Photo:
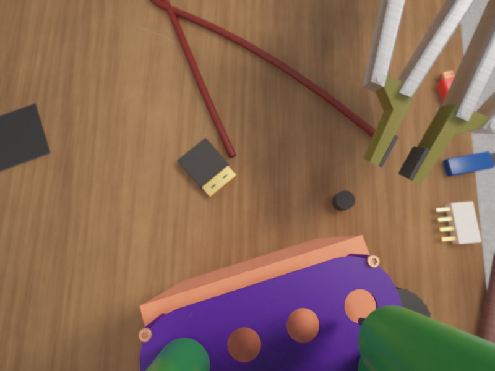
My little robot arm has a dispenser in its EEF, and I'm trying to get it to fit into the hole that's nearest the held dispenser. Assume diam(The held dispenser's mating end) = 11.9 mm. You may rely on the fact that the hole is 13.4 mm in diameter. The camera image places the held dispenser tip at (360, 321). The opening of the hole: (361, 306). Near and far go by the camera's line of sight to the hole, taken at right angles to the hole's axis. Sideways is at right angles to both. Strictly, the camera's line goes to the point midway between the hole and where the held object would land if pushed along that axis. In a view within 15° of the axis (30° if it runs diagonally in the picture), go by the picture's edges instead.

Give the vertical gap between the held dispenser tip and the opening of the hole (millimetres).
11.2 mm

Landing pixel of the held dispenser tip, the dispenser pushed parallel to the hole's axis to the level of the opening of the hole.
(351, 314)

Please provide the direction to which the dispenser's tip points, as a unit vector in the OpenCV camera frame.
[0.00, 0.18, 0.98]

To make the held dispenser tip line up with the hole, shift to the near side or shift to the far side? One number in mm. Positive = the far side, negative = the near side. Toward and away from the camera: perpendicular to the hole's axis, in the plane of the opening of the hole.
2.1

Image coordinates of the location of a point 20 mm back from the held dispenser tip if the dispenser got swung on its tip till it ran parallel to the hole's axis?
(383, 336)

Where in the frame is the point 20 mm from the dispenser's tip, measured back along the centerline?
(383, 336)

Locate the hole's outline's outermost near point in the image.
(346, 297)

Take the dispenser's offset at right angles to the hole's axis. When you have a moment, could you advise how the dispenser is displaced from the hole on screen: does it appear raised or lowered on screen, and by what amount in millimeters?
Lowered, 4.7 mm

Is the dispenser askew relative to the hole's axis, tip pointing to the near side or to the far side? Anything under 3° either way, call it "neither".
neither
